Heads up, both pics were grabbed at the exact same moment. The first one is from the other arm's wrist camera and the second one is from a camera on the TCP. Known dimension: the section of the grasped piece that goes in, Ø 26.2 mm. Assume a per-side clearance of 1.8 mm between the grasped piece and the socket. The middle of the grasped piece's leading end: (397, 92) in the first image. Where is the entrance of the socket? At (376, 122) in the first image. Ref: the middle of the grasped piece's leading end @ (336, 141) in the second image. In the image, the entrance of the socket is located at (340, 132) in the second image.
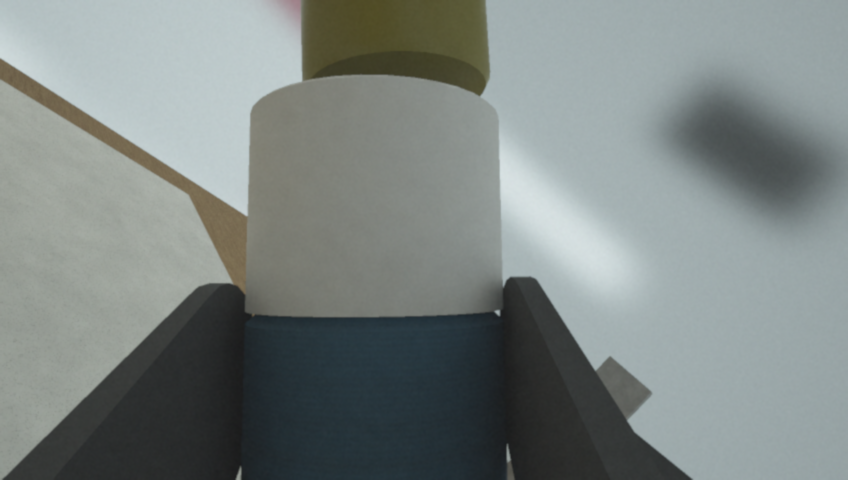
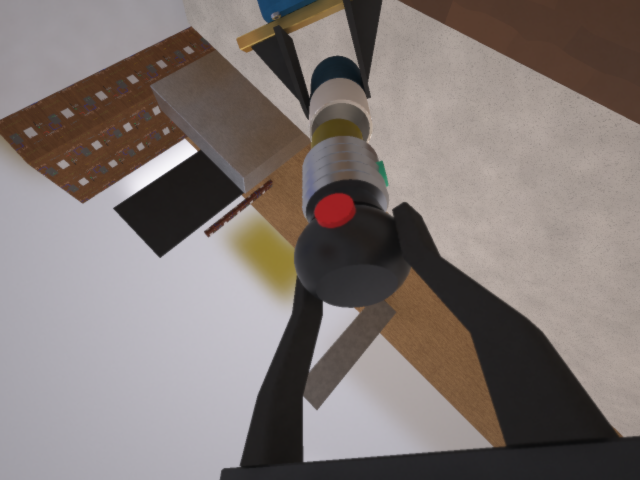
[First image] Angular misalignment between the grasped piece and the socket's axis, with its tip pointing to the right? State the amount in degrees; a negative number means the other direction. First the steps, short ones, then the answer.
Tip at (397, 92)
10 mm back along its center line: (394, 25)
If it were straight, that would be at (396, 24)
The difference has a component of 2.4 px to the left
At about 7.01 px/mm, that's 2.4 / 7.01 = 0.3 mm
Its rear end leans asin(0.3 / 10) = 2° that way, so its tip points to the right
Answer: +2
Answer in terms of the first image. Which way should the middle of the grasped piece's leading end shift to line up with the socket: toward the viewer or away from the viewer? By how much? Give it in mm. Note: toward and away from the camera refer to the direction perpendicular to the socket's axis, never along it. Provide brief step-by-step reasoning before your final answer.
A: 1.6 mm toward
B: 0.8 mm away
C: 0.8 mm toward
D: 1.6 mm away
The first image: tip at (397, 92), socket at (376, 122)
The second image: tip at (336, 141), socket at (340, 132)
Let g be the gap along the axis, d the offset away from the first image's camera, and s the offset to the right in the first image
s ≈ 2.8 mm
In the first image it looks 4.2 mm out along the axis: 0.95 g - 0.31 d + 0.01 s = 4.2
In the second image it looks 4.5 mm out along the axis: 0.5 g + 0.83 d + 0.24 s = 4.5
Solving: g = 4.9 mm, d = 1.6 mm
Answer: A
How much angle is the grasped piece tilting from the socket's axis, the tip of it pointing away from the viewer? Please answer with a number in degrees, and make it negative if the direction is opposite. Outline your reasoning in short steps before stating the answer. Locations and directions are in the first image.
Tip at (397, 92)
10 mm back along its center line: (394, 25)
If it were straight, that would be at (396, 24)
The difference has a component of 0.5 px away from the viewer
At about 3.55 px/mm, that's 0.5 / 3.55 = 0.1 mm
Its rear end leans asin(0.1 / 10) = 1° that way, so its tip points toward the viewer
Answer: -1
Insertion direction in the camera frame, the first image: [0.01, 0.99, -0.10]
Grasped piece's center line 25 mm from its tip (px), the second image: (340, 172)
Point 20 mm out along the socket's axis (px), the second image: (342, 154)
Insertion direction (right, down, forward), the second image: [0.00, -0.76, 0.65]
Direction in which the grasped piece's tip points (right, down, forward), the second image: [-0.04, -0.76, 0.65]
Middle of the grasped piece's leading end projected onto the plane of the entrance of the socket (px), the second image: (336, 136)
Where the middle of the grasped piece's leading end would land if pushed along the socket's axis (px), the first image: (397, 126)
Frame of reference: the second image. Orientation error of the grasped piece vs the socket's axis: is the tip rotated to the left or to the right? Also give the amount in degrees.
2° left
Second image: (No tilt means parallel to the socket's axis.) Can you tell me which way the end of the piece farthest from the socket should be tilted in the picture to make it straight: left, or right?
Left
